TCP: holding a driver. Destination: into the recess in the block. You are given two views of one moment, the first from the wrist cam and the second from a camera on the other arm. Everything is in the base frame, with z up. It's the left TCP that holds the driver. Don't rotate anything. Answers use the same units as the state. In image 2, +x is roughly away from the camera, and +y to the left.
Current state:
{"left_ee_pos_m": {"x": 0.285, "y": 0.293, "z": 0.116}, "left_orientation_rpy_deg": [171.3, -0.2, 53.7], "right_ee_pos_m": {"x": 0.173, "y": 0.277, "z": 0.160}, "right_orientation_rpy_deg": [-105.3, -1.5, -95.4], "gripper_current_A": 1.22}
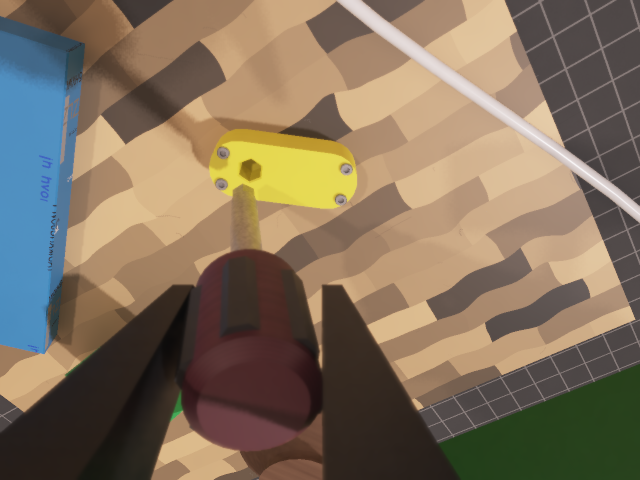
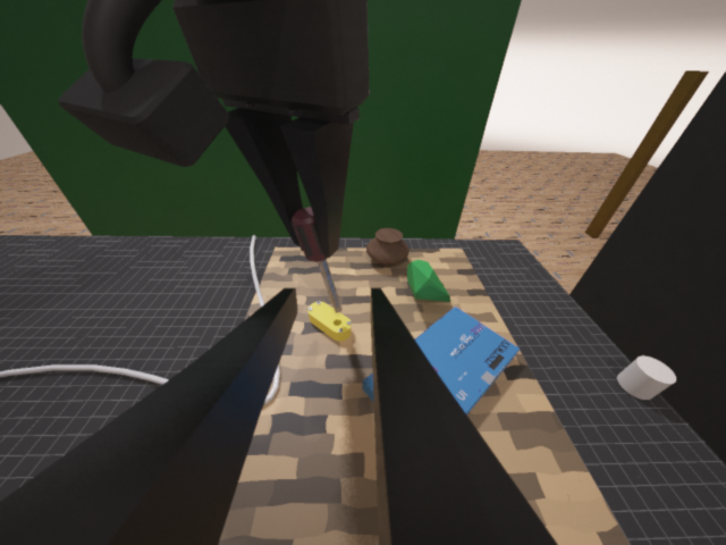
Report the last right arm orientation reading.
[-105.3, -1.5, -95.4]
